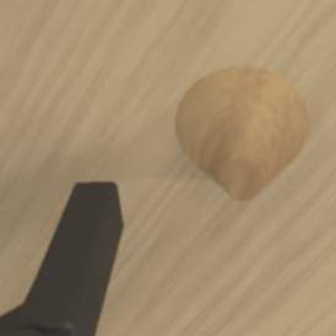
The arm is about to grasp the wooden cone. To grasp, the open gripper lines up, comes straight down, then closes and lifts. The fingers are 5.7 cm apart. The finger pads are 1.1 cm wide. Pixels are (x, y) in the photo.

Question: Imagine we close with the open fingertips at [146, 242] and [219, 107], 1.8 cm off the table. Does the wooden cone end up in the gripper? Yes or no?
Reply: No
